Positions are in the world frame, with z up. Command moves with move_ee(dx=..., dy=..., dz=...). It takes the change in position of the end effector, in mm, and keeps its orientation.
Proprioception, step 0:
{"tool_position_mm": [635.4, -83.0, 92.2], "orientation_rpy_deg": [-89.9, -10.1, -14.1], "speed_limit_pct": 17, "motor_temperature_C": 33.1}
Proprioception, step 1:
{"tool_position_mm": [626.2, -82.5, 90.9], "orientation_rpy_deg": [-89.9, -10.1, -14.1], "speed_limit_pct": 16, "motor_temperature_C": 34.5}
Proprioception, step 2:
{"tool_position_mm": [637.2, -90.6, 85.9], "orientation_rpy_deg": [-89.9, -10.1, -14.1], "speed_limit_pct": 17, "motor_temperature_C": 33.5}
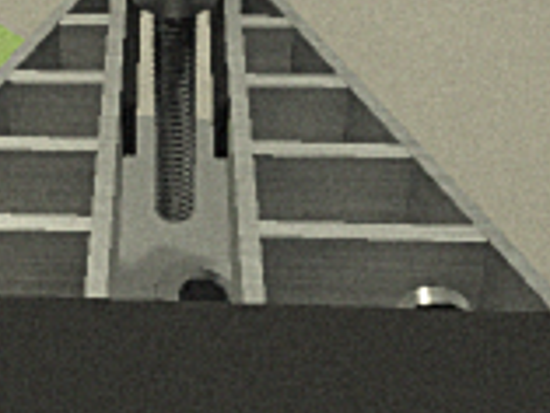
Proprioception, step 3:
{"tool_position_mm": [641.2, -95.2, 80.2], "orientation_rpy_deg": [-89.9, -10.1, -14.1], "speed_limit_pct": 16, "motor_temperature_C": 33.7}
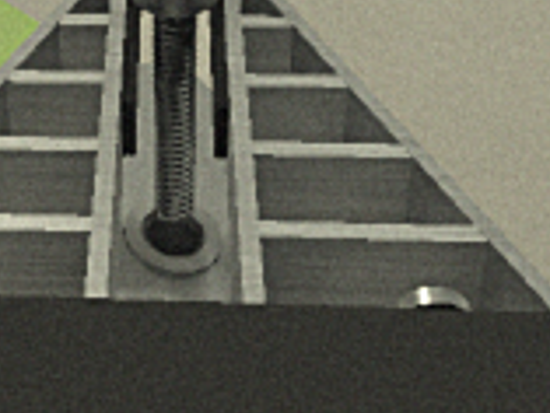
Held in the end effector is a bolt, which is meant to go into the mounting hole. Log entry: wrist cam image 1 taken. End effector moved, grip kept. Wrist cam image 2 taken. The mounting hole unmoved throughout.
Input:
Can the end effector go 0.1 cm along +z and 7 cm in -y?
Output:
move_ee(dx=0.0, dy=-70.0, dz=1.0)
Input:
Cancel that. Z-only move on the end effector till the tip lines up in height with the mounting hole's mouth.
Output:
move_ee(dx=0.0, dy=0.0, dz=-0.5)
